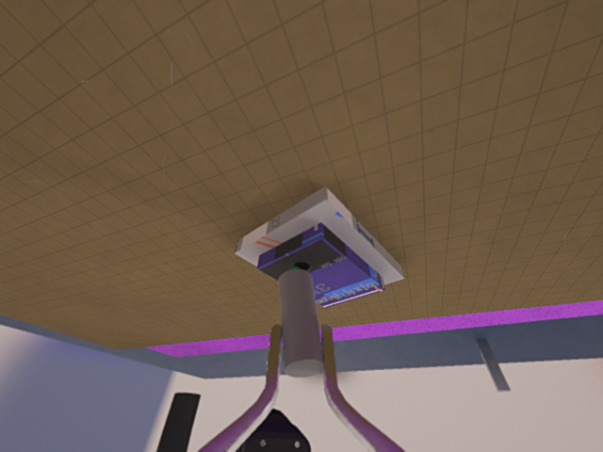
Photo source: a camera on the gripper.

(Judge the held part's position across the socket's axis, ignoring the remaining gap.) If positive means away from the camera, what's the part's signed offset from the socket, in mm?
-3.5 mm
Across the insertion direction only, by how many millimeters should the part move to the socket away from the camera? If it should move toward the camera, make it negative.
+3.5 mm
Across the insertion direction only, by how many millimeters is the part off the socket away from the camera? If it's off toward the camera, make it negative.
-3.5 mm
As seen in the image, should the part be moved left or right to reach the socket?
Right
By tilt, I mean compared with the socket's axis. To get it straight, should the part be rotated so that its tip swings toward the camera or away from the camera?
Toward the camera
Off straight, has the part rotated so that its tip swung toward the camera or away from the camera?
Away from the camera
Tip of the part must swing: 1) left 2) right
2
